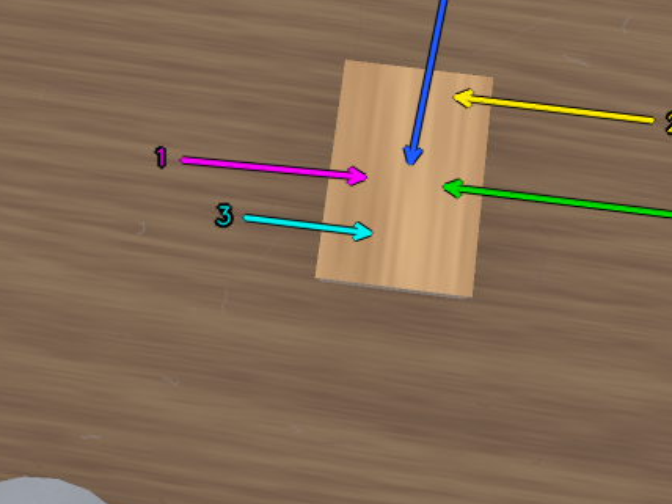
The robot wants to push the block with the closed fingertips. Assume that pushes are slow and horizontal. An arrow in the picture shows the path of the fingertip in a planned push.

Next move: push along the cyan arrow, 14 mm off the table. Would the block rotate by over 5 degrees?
Yes.
